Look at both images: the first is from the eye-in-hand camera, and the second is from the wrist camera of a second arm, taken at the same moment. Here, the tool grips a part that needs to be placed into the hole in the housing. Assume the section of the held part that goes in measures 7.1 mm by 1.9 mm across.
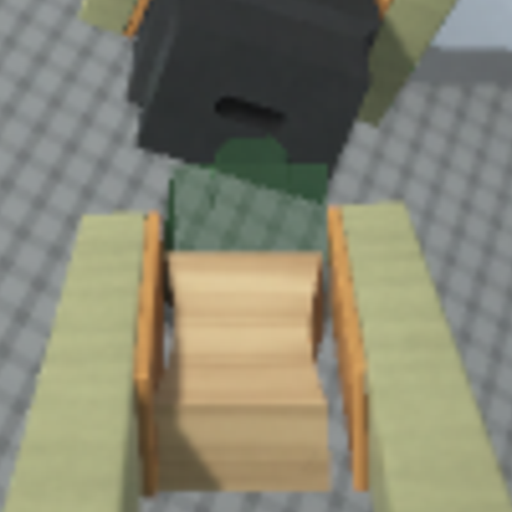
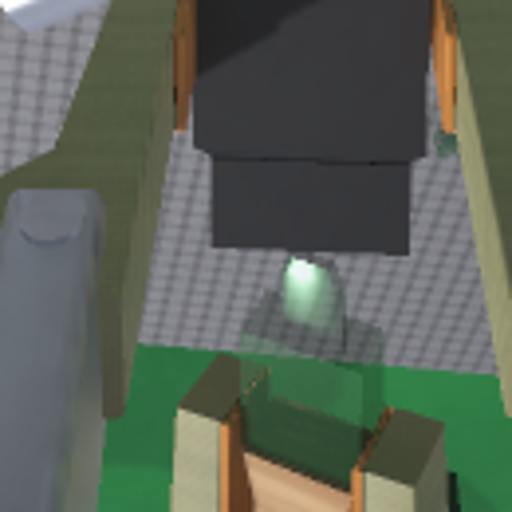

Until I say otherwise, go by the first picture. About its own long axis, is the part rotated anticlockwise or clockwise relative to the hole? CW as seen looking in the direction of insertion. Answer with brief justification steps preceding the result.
Across its tip, its midline runs from (226, 143) to (278, 142)
Matched to the hole, that would run from (227, 135) to (276, 150)
So it's rolled about 21° anticlockwise
Answer: anticlockwise
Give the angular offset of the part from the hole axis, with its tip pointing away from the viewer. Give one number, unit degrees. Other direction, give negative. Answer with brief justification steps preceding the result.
Tip at (252, 143)
30 mm back along its center line: (243, 363)
If it were straight, that would be at (253, 339)
The difference has a component of 24.1 px away from the viewer
At about 10.82 px/mm, that's 24.1 / 10.82 = 2.2 mm
Its rear end leans asin(2.2 / 30) = 4° that way, so its tip points toward the viewer
Answer: -4
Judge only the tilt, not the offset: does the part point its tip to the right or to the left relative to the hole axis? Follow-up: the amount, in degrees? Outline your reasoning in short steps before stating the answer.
Tip at (252, 143)
30 mm back along its center line: (243, 363)
If it were straight, that would be at (253, 339)
The difference has a component of 10.3 px to the left
At about 12.75 px/mm, that's 10.3 / 12.75 = 0.8 mm
Its rear end leans asin(0.8 / 30) = 2° that way, so its tip points to the right
Answer: 2° right
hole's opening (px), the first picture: (252, 114)
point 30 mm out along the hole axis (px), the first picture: (253, 296)
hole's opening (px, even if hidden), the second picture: (313, 207)
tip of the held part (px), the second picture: (312, 259)
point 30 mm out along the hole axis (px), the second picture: (311, 478)
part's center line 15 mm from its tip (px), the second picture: (311, 386)
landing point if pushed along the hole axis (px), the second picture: (313, 208)
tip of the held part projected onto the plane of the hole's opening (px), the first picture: (252, 114)
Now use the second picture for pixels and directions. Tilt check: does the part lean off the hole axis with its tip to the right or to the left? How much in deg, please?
0°
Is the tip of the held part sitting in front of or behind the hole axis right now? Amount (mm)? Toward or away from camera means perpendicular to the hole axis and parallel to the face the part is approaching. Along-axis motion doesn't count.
0.0 mm
